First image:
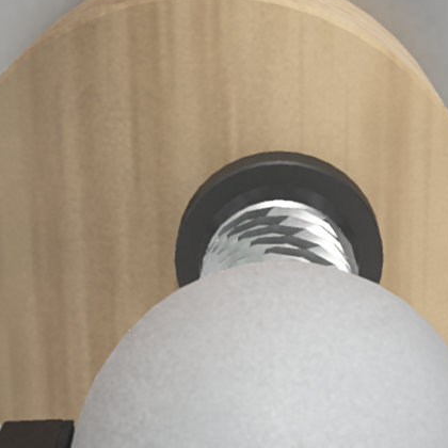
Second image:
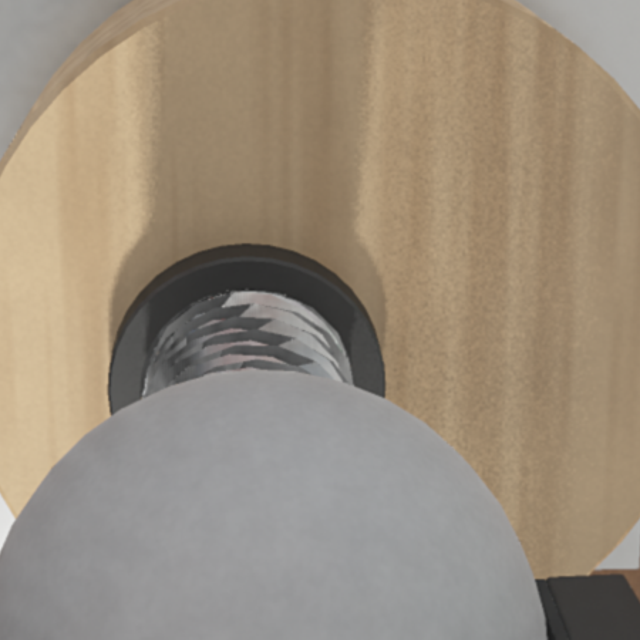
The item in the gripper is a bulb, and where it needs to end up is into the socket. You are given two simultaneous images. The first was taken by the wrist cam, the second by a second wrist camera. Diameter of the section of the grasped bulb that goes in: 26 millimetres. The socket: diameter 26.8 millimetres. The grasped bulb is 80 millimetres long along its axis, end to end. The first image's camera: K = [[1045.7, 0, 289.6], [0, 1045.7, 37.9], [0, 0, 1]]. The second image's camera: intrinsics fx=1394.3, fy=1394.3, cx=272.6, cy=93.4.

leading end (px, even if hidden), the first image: (278, 268)
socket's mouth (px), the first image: (279, 261)
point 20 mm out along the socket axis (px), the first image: (281, 318)
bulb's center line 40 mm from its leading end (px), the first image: (281, 400)
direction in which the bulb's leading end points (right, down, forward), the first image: [-0.02, -0.21, 0.98]
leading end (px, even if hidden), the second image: (247, 381)
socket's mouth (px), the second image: (247, 390)
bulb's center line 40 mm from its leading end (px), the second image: (256, 557)
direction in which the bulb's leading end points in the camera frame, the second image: [-0.04, -0.22, 0.97]
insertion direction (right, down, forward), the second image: [-0.03, -0.22, 0.98]
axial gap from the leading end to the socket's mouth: 0.2 mm
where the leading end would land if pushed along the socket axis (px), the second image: (247, 381)
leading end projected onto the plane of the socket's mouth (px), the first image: (278, 268)
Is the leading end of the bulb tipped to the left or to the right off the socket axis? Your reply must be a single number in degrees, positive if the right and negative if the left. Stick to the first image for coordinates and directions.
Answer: +0.3
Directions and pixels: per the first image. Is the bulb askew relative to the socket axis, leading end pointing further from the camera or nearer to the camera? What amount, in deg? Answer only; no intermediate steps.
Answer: further, 0.2 deg
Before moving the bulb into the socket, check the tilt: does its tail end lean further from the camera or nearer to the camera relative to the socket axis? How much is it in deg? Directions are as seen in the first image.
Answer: nearer, 0.2 deg
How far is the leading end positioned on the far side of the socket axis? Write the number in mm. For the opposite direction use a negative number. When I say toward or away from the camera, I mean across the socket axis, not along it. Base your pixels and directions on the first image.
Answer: +1.2
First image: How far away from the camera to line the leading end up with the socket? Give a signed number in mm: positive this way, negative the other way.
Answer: -1.2
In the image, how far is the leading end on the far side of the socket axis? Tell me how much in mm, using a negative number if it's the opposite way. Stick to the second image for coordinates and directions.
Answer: -1.2
